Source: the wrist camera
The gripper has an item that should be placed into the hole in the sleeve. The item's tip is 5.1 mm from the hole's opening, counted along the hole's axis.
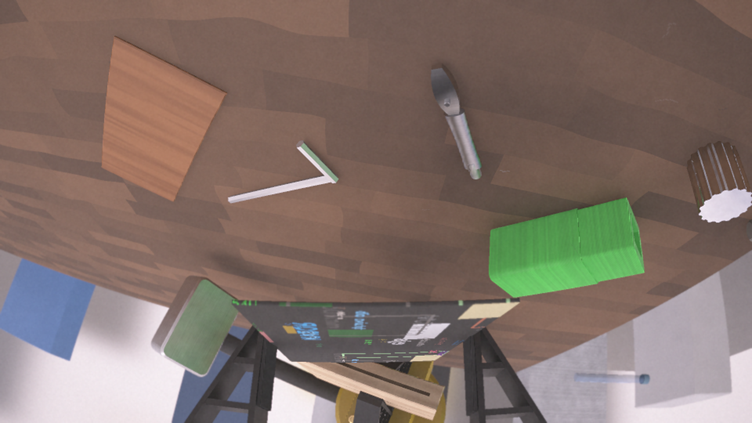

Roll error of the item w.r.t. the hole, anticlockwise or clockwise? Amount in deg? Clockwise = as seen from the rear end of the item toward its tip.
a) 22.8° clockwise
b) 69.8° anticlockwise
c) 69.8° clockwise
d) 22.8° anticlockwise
d

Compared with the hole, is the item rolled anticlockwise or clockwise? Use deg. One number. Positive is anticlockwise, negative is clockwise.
+22.8

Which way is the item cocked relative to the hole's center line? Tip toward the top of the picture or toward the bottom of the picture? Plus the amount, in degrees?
Up, 5.0°

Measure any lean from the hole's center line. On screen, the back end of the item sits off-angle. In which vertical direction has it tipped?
Down

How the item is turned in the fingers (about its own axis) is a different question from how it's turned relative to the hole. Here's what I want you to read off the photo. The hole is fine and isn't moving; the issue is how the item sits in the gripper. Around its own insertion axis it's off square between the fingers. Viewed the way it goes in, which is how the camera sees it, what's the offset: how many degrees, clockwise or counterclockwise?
2.5 degrees counterclockwise

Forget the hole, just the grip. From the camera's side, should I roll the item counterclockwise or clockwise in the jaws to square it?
clockwise

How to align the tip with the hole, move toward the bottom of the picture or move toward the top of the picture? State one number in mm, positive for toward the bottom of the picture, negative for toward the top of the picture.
+3

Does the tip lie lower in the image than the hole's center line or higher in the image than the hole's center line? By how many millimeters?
Higher, 3 mm

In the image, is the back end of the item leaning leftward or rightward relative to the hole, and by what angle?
Rightward, 9.3°

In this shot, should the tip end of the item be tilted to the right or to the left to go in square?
It should be tilted to the right.
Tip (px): (363, 361)
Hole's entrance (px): (362, 371)
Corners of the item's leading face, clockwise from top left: (294, 359), (430, 358), (430, 360), (294, 361)
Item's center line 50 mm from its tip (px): (369, 338)
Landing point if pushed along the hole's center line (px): (364, 364)
